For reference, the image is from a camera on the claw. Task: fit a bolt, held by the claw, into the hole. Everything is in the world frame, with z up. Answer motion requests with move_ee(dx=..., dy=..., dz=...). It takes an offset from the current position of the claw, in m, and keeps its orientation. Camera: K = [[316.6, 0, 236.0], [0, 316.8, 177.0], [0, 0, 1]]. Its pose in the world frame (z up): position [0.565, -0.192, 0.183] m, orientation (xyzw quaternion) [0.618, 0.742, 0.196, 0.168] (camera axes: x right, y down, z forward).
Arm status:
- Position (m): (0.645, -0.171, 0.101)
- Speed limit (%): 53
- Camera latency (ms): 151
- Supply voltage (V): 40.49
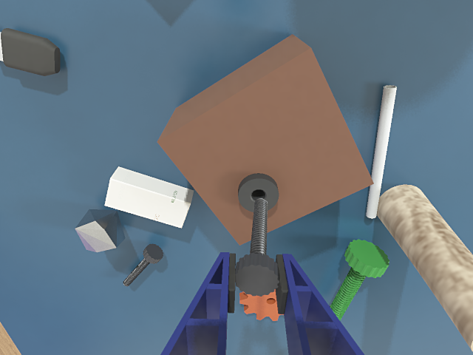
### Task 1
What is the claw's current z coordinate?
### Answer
0.101
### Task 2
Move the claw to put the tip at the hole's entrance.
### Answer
move_ee(dx=0.005, dy=0.001, dz=-0.014)
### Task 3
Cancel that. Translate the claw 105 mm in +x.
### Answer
move_ee(dx=0.105, dy=0.000, dz=0.000)
